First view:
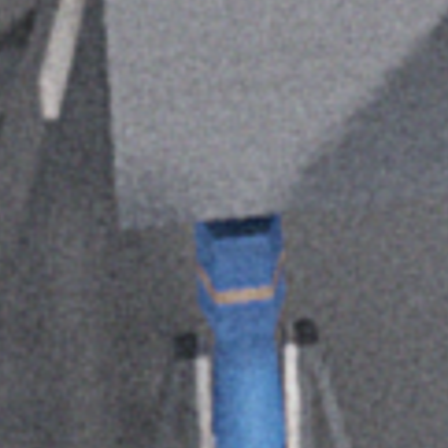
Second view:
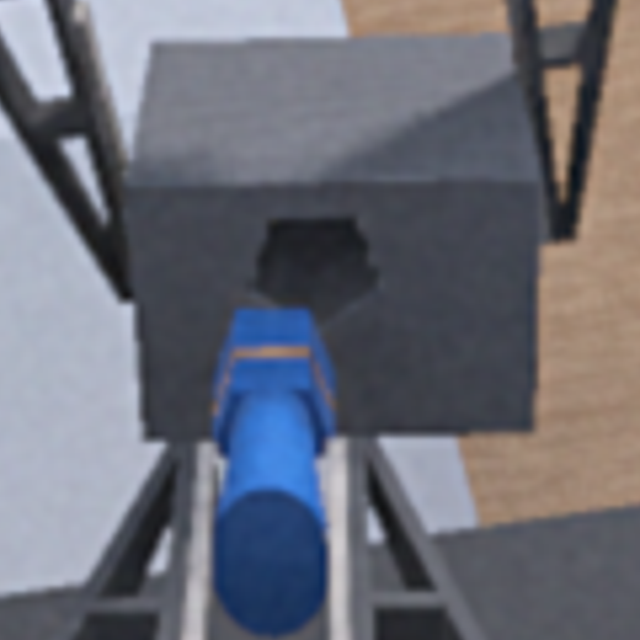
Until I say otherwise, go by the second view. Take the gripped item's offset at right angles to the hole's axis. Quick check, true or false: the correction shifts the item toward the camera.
True
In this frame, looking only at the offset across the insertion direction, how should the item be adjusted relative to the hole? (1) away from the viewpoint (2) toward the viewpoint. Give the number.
2
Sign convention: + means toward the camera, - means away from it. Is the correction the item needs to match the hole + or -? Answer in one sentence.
The correction is +.
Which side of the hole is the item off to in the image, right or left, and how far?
Left, 3.8 mm
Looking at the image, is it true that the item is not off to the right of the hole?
Yes
